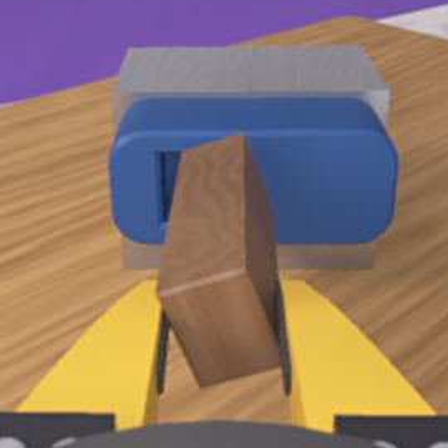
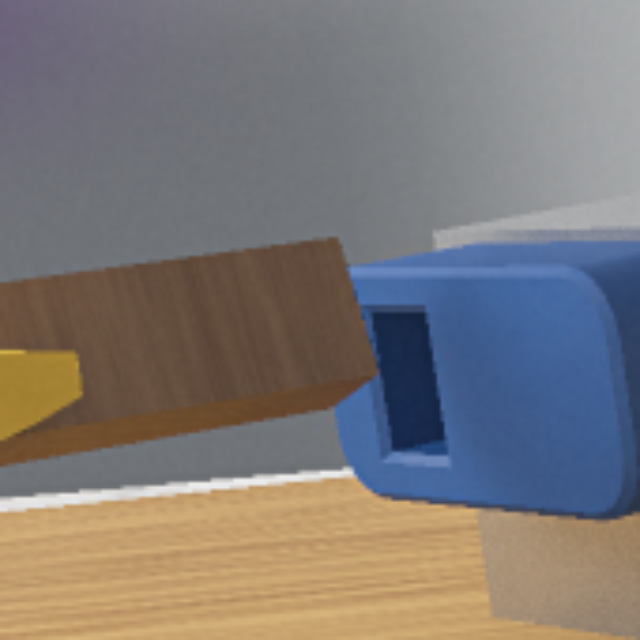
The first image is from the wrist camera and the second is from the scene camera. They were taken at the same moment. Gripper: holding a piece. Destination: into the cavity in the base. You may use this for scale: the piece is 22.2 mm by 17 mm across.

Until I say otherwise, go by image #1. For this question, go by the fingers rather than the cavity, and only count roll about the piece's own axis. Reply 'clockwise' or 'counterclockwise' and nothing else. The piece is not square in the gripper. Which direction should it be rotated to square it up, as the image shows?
clockwise
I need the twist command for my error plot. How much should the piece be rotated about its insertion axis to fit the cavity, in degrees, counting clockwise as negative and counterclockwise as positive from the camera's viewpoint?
-20°
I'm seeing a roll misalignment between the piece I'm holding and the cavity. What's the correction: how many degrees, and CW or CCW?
20° CW
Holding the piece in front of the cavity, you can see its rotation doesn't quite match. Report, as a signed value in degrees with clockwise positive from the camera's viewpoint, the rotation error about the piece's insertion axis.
-20 degrees
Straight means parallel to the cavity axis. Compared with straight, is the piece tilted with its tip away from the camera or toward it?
It's tilted with its tip away from the camera.
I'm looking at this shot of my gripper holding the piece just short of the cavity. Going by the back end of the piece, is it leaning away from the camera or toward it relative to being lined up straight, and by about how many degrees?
Toward the camera, 2°
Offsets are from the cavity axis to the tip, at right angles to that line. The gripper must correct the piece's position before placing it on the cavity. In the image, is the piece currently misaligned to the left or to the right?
To the right
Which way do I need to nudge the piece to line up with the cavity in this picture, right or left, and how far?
Left, 10 mm
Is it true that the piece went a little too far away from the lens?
No
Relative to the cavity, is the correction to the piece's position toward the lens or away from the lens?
Away from the lens
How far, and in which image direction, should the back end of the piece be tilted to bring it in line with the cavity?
2° to the right
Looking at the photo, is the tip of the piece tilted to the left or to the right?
To the right.
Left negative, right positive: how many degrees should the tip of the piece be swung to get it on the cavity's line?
-2°
